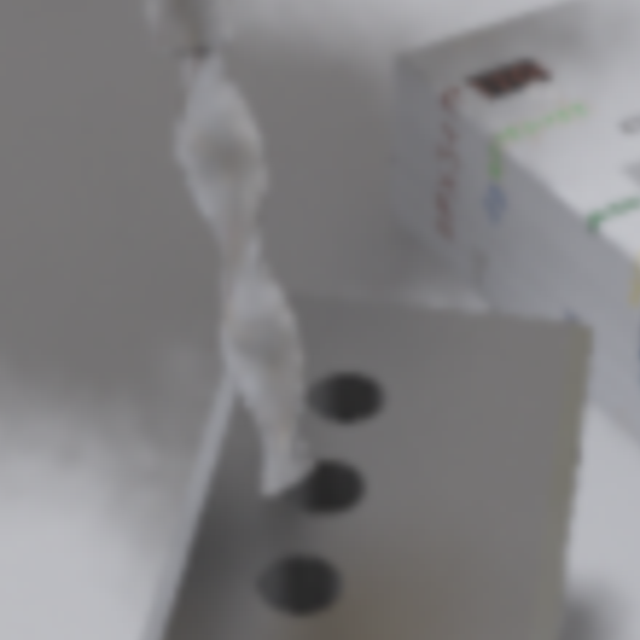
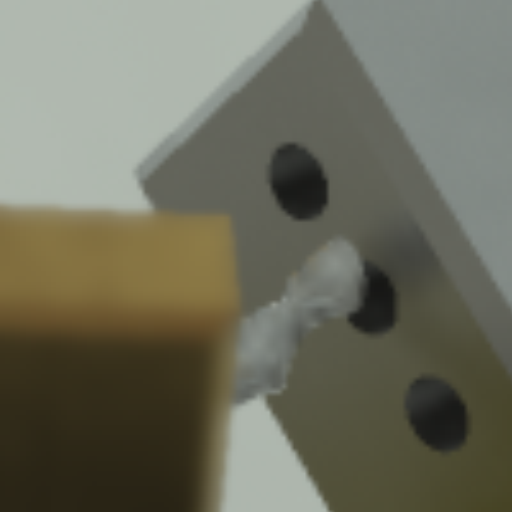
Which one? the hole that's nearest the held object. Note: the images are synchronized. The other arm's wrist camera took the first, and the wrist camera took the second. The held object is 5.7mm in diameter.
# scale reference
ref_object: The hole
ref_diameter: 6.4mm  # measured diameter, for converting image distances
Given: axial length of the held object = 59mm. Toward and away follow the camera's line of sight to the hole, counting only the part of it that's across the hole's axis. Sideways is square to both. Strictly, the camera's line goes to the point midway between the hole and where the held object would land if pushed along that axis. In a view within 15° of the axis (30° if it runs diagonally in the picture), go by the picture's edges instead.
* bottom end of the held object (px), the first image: [287, 475]
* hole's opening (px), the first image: [324, 486]
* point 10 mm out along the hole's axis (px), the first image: [324, 383]
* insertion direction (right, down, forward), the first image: [0.00, 0.71, 0.70]
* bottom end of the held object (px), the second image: [348, 270]
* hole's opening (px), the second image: [367, 297]
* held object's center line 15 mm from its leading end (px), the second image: [264, 350]
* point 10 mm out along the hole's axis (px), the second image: [279, 337]
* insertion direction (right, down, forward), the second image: [0.73, -0.18, 0.66]
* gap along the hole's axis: 2.6 mm
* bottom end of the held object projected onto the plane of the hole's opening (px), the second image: [370, 260]
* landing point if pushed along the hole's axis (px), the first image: [287, 501]
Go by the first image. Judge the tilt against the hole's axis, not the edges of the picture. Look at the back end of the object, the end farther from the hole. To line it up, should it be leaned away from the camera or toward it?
Toward it
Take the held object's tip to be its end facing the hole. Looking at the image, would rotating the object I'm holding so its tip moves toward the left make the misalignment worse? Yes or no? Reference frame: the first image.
No
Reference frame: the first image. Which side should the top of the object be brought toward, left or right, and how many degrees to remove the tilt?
Right, 10°
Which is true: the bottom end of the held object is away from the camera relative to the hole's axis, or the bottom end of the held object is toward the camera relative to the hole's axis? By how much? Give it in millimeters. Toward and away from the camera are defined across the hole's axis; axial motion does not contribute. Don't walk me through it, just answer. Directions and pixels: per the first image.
toward, 1.6 mm
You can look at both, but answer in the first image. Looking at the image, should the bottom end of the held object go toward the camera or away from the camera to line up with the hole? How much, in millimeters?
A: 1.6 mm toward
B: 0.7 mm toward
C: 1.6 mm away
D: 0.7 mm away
C
